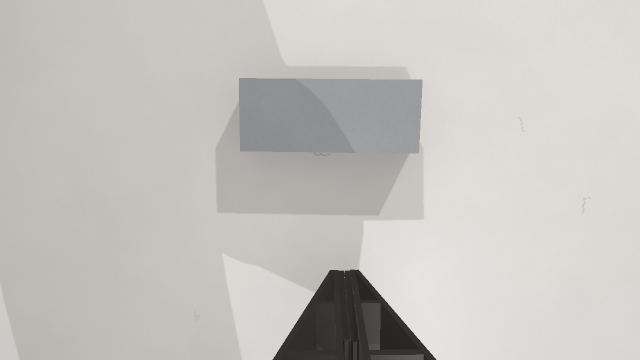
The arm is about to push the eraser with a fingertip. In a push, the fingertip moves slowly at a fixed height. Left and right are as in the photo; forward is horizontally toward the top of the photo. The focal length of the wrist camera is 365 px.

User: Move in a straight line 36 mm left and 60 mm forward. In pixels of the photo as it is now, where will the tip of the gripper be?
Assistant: (243, 125)

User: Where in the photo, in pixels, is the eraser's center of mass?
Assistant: (329, 116)

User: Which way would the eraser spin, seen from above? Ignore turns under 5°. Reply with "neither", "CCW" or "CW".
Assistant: CW

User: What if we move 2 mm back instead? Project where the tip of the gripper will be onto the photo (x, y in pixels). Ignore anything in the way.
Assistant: (344, 294)

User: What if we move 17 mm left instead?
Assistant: (297, 289)

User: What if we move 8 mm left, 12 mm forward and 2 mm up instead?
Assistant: (324, 260)
